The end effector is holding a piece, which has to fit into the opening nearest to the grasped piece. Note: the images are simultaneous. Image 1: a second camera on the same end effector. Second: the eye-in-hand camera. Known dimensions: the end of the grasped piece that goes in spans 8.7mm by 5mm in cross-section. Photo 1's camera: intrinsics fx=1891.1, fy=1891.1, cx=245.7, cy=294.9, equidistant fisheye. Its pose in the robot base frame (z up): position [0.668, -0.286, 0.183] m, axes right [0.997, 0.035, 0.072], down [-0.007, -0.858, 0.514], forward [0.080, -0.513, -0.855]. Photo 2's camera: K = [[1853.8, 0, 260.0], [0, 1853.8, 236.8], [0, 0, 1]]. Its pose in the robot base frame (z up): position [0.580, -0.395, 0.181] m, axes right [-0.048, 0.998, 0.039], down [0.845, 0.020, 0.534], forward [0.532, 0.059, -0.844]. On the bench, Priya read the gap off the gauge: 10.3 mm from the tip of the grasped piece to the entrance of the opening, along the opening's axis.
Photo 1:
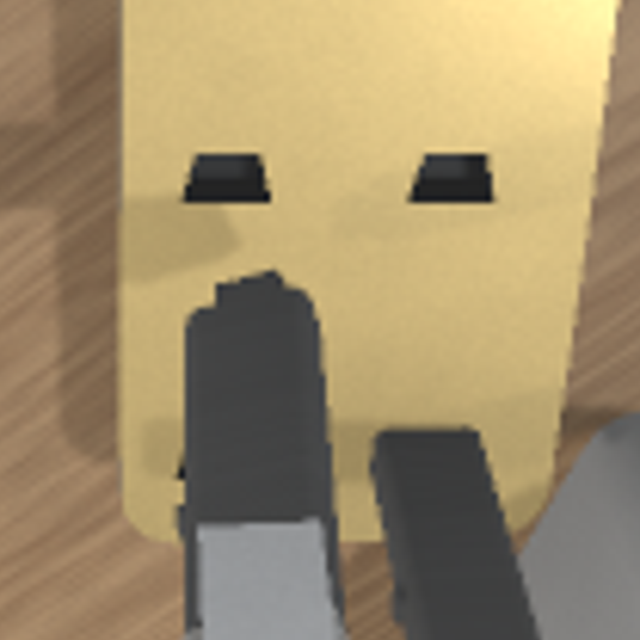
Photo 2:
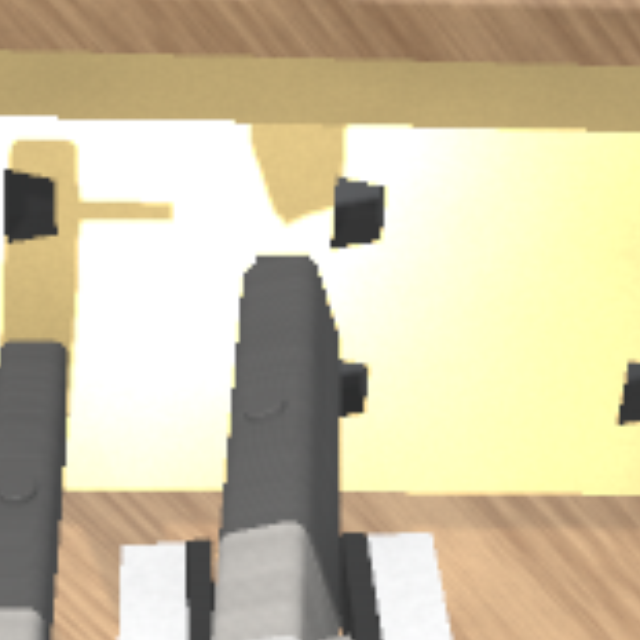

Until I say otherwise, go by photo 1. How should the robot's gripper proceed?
Swing the piece's tail end 3° right and 4° toward the camera, pivoting on its tip. Roll it 19° clockwise, as seen from its tail end. Move the piece 1 mm left and 8 mm toward the camera. Then slide it straight in.
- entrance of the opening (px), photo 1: (227, 179)
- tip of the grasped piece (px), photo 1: (252, 295)
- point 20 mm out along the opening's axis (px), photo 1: (241, 280)
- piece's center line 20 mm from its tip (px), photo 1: (257, 426)
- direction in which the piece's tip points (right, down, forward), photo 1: [-0.02, -0.58, 0.81]
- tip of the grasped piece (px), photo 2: (292, 283)
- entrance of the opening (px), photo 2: (358, 213)
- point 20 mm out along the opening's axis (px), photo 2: (376, 322)
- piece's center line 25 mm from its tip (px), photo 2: (286, 426)
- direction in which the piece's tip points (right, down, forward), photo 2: [0.04, -0.49, 0.87]
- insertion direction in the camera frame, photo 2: [-0.04, -0.53, 0.84]
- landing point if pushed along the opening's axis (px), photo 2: (287, 228)
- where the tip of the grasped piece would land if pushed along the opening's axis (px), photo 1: (244, 243)

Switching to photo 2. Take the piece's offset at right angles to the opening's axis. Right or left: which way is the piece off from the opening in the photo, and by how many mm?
Left, 8 mm

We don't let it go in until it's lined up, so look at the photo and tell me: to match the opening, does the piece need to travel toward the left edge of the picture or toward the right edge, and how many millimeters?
Toward the right edge, 8 mm
